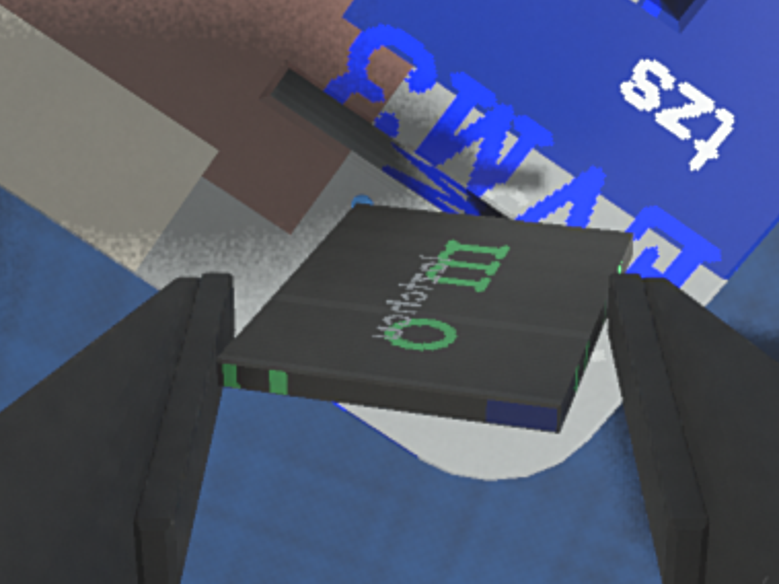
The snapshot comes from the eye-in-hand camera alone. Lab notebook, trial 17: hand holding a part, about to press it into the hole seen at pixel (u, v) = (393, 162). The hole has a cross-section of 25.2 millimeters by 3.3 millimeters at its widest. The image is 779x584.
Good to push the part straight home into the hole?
No. Swing the part's rear end 10.0° right, pivoting on its leading end. Twist it 34.4° clockwise, as seen from its rear end. Shift the part 9.7 mm left. Then guide it straight in.
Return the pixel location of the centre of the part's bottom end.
x=492, y=227
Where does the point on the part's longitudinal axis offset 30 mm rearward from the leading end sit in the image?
x=391, y=383
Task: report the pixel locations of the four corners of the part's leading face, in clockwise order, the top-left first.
x=357, y=201, x=634, y=231, x=632, y=255, x=357, y=224
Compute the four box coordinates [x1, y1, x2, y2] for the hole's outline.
[268, 70, 517, 252]
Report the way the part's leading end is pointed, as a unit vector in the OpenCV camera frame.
[0.27, -0.32, 0.91]
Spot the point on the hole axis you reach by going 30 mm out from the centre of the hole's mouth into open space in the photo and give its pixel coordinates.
x=345, y=310
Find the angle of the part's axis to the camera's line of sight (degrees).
24.8°
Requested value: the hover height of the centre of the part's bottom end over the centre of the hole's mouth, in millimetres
9.9 mm
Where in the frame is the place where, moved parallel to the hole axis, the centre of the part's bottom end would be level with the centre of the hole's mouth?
x=499, y=183
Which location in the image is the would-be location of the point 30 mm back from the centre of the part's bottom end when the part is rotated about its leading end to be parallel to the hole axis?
x=465, y=405
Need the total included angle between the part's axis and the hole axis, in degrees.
10.0°
